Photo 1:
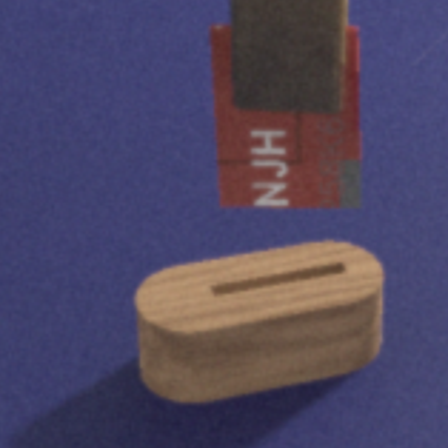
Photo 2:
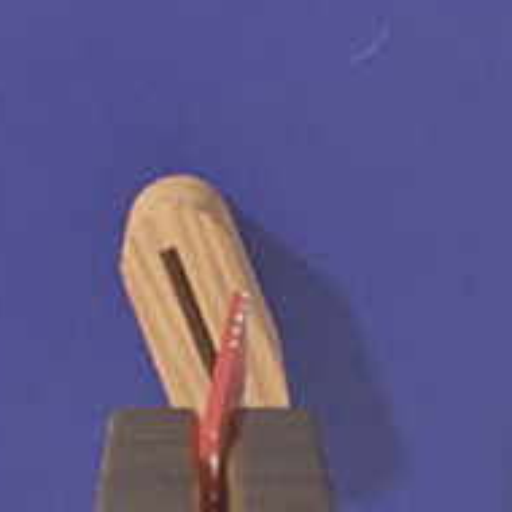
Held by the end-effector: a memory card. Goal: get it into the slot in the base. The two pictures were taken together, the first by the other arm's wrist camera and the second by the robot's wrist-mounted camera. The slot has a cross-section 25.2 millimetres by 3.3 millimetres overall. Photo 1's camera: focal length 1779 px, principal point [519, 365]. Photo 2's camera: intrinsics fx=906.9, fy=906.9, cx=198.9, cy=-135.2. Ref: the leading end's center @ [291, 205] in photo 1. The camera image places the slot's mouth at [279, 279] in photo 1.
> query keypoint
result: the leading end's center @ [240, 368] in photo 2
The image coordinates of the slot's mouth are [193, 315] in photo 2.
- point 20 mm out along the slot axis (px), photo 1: [279, 187]
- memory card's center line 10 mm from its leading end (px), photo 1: [289, 151]
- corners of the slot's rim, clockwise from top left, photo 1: [209, 285], [342, 262], [347, 272], [214, 296]
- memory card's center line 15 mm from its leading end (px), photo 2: [227, 434]
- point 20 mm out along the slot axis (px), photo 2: [192, 380]
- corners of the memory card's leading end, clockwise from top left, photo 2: [232, 290], [246, 291], [247, 446], [233, 445]
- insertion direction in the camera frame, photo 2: [0.00, 0.00, 1.00]
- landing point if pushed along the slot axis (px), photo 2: [234, 301]
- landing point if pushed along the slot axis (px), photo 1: [290, 303]
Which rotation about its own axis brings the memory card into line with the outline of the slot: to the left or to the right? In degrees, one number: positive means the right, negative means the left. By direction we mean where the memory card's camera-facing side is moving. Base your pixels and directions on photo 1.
21
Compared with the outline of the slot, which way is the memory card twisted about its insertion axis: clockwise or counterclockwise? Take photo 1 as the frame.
It's twisted clockwise.
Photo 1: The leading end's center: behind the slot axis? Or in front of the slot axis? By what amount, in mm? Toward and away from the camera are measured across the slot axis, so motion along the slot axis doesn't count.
7 mm in front
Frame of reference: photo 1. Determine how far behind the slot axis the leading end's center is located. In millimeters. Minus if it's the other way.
-7
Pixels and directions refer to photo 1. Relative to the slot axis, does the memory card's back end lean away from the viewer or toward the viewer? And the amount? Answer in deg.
9° away
